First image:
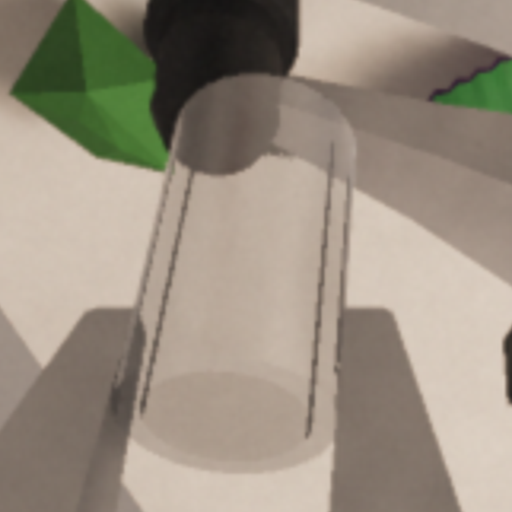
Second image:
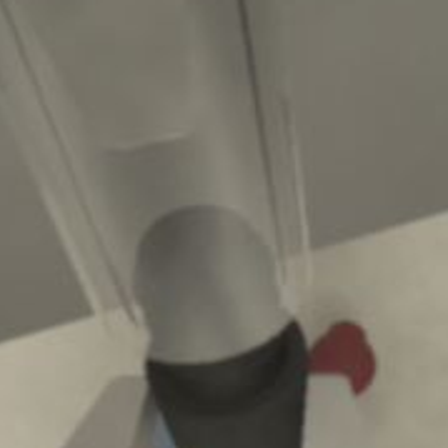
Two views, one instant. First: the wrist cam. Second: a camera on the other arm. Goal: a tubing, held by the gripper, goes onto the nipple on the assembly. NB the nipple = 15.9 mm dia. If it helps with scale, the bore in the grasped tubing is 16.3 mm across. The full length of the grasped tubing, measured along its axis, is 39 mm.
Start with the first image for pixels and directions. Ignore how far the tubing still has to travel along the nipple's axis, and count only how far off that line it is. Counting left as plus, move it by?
6.3 mm
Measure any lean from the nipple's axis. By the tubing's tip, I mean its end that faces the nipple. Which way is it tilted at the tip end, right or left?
right
